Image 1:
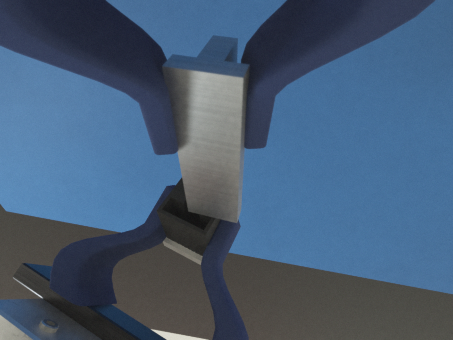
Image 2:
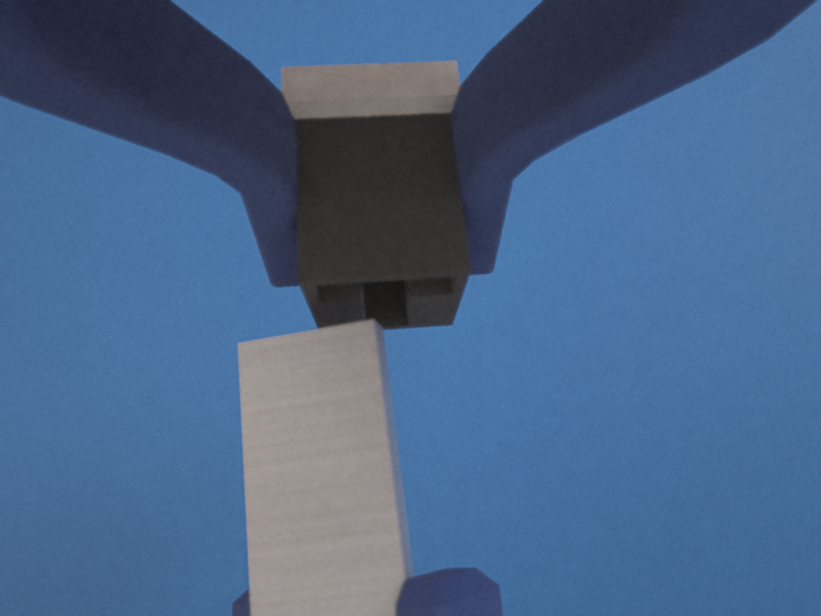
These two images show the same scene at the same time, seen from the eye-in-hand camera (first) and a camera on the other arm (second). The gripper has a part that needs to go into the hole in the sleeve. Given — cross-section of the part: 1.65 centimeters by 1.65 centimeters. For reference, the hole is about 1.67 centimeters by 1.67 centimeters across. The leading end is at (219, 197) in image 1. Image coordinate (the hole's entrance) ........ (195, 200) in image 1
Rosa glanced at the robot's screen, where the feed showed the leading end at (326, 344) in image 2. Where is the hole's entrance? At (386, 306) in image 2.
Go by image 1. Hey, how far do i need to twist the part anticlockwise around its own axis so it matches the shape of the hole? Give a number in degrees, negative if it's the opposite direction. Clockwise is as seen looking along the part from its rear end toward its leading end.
-12

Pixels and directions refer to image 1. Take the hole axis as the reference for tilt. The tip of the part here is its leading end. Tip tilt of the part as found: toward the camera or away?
As found, the tip is tilted 6° toward the camera.

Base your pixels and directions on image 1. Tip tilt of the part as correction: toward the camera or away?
As correction, the tip should be tilted 6° away from the camera.

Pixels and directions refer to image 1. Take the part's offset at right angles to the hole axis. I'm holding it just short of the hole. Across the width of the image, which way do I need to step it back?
To the left.

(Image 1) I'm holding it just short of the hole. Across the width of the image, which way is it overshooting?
To the right.

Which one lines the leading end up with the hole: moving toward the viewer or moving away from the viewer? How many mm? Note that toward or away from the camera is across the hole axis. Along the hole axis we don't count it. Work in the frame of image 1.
1.8 mm away

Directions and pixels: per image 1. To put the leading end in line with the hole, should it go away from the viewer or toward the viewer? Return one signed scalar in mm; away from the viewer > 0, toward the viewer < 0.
1.8
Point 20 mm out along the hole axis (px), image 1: (189, 165)
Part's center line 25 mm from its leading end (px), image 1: (217, 142)
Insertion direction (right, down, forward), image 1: [-0.01, 0.60, 0.80]
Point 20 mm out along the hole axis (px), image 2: (398, 468)
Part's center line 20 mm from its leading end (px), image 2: (342, 505)
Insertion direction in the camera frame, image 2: [-0.09, -0.94, 0.34]
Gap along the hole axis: 3.5 mm
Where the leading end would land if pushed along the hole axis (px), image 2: (326, 319)
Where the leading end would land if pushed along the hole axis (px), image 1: (219, 202)

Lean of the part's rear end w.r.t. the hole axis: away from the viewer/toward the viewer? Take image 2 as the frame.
Away

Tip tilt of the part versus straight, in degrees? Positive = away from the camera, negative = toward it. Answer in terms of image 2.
-4°

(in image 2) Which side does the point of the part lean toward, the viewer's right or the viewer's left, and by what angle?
The viewer's left, 3°

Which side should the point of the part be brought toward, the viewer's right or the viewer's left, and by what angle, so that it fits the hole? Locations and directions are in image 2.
The viewer's right, 3°
